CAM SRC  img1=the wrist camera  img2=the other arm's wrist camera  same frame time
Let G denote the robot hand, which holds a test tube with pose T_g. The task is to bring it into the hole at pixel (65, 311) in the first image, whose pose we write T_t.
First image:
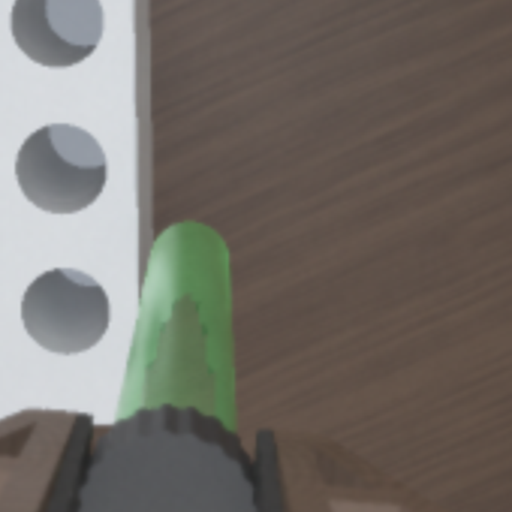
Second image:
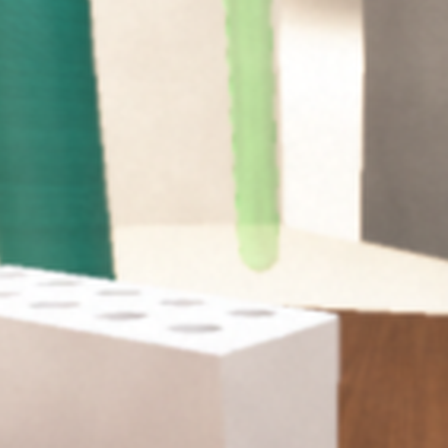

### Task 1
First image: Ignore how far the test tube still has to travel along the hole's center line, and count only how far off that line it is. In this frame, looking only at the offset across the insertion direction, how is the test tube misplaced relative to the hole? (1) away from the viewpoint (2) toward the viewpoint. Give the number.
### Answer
2
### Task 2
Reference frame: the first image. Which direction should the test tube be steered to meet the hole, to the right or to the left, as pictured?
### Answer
It should be steered to the left.
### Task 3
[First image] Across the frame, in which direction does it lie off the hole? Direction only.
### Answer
right
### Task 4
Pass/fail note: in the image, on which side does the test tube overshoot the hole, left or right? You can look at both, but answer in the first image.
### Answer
Right
